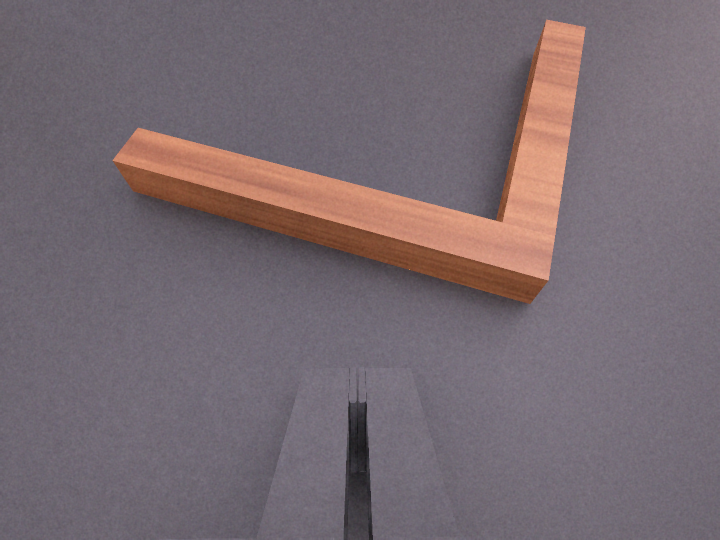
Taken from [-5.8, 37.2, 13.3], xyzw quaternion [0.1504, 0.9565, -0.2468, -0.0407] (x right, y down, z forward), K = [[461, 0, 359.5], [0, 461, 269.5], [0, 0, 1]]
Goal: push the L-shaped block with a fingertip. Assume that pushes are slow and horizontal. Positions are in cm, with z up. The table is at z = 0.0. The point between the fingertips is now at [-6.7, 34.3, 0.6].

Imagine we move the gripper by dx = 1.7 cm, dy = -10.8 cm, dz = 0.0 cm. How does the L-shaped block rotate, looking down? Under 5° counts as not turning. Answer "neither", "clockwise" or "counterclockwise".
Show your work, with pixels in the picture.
The push goes from [357, 398] to [225, 136].
In the picture, it goes mostly up.
The center of mass is at [424, 173]. Projected to the push's height, it's at [423, 177].
The push's line passes left of the center of mass.
Pushing up, left of the center of mass, turns it clockwise.
Answer: clockwise
